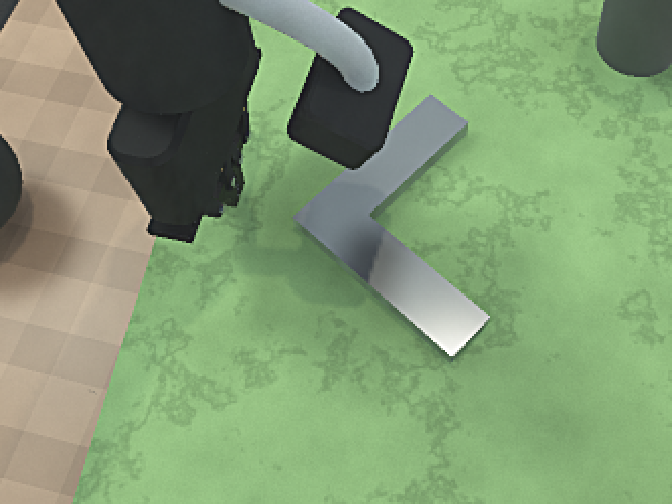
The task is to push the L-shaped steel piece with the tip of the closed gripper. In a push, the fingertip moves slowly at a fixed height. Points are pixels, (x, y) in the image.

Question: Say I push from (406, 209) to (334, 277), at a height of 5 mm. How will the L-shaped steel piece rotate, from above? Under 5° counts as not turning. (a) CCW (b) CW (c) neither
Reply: c
